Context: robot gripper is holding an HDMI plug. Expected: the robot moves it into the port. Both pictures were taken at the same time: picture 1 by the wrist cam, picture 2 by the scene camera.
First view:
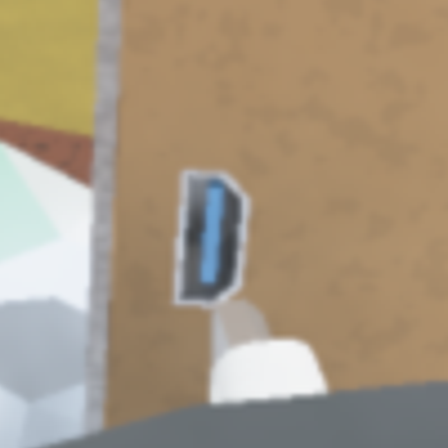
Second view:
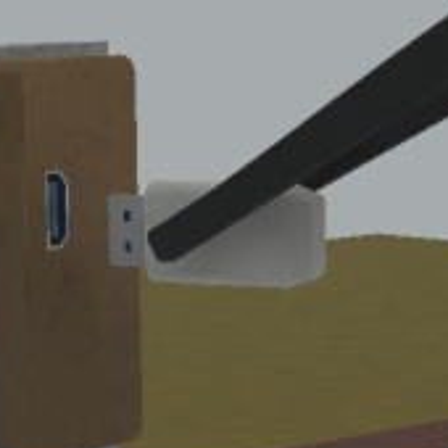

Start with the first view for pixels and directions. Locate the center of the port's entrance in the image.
[211, 240]
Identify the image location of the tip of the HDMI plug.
[235, 356]
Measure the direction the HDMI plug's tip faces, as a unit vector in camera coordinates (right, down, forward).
[-0.22, -0.63, 0.75]
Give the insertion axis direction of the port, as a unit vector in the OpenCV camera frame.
[0.04, -0.62, 0.78]
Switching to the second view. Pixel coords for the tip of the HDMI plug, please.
[113, 228]
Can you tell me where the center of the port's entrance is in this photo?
[57, 209]
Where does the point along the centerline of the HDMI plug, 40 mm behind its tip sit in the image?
[302, 235]
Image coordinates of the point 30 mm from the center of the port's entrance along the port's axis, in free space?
[171, 216]
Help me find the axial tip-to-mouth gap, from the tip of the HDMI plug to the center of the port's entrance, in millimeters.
12 mm
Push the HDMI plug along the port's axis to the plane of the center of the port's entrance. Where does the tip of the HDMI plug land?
[67, 226]
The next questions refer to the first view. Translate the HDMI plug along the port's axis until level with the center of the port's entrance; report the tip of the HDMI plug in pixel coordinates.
[239, 273]
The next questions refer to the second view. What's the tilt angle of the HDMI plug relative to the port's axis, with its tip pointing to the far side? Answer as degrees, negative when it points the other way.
-15
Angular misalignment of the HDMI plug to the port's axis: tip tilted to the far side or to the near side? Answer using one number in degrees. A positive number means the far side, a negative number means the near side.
-15
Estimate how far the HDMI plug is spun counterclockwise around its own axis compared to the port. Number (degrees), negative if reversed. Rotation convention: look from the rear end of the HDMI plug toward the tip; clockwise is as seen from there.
2
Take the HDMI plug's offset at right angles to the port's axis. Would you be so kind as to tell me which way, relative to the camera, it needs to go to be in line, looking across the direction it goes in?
Toward the camera
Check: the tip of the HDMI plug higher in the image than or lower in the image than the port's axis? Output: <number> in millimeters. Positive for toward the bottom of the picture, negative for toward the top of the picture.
3
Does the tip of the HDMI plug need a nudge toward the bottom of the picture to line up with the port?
no
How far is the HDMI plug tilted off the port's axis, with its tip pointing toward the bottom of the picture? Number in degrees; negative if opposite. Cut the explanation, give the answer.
1
